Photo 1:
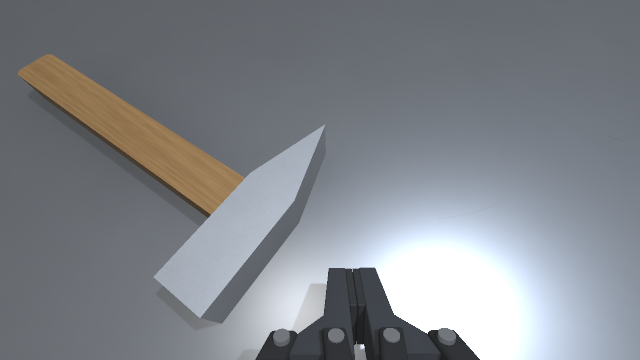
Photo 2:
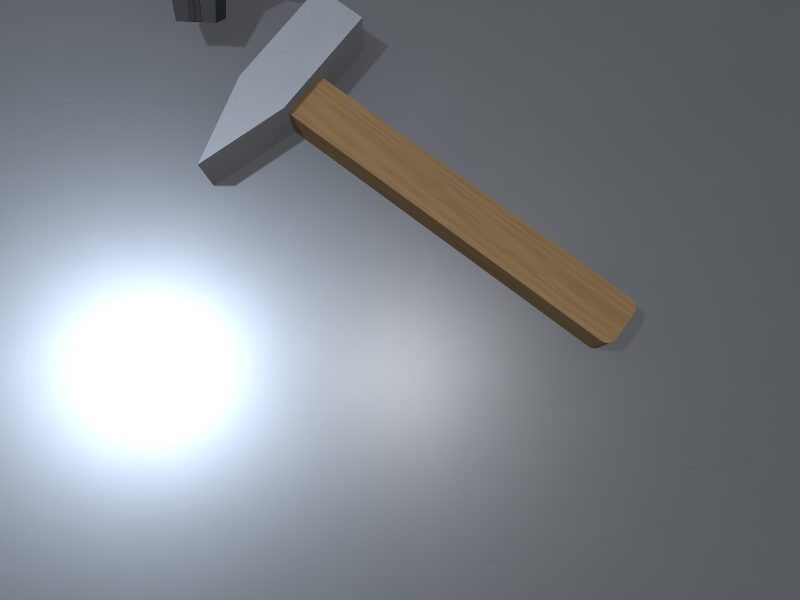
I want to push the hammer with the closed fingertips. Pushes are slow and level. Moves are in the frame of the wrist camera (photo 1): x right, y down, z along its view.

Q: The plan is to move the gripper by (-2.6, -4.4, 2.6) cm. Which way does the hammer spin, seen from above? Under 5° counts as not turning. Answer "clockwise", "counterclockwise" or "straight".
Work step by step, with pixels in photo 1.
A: The push goes from (351, 286) to (292, 175).
In photo 1, it goes mostly up.
The center of mass is at (237, 213).
The push's line passes right of the center of mass.
Pushing up, right of the center of mass, turns it counterclockwise.
Answer: counterclockwise
